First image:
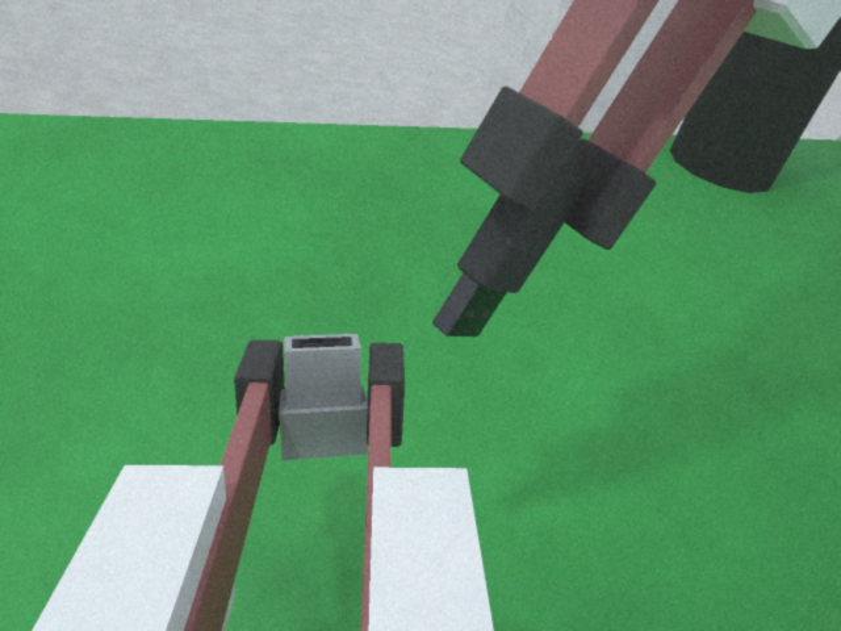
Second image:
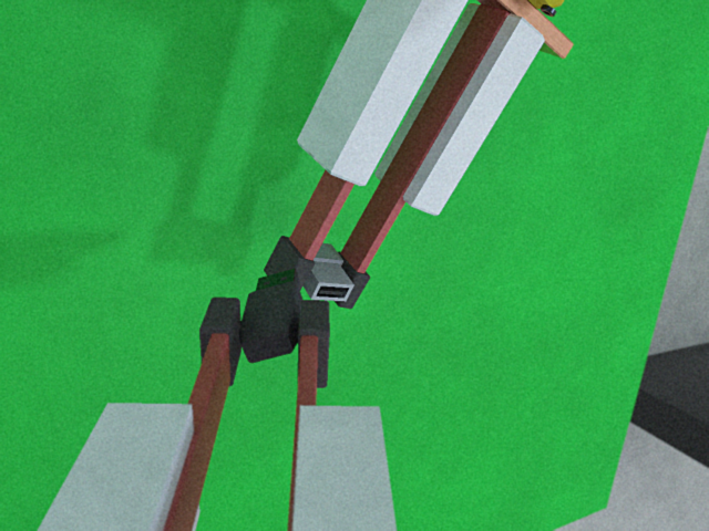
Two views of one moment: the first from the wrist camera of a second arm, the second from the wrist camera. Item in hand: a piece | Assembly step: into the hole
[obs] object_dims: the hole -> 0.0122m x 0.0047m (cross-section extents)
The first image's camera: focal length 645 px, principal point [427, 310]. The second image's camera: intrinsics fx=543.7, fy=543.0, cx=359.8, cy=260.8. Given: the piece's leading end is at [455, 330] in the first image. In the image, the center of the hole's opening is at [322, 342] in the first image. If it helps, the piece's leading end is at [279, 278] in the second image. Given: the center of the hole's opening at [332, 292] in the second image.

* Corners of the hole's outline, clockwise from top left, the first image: [291, 338], [351, 336], [353, 345], [291, 348]
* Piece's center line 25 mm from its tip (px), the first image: [524, 222]
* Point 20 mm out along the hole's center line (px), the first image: [320, 246]
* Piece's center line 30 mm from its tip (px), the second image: [270, 330]
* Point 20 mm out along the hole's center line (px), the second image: [358, 330]
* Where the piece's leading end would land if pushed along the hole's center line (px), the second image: [274, 270]
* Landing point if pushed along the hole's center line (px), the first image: [453, 351]
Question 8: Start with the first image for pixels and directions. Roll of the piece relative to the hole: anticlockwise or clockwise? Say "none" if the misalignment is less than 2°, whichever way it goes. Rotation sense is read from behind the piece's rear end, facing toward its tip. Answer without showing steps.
Anticlockwise
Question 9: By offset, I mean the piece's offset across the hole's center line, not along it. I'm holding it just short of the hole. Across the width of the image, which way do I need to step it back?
To the left.
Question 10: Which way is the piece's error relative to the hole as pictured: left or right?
Right
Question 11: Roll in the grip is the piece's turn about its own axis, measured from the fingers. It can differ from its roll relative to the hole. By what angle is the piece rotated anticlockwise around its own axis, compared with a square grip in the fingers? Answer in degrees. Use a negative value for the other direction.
+19
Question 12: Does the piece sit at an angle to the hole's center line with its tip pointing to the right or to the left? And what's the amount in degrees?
Left, 28°
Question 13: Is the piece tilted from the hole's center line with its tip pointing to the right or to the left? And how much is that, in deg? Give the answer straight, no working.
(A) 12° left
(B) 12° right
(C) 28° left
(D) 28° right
C
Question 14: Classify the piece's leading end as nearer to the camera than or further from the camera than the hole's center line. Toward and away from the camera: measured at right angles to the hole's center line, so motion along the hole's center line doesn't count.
Nearer
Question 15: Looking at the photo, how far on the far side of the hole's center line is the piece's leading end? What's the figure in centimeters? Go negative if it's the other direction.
-0.32
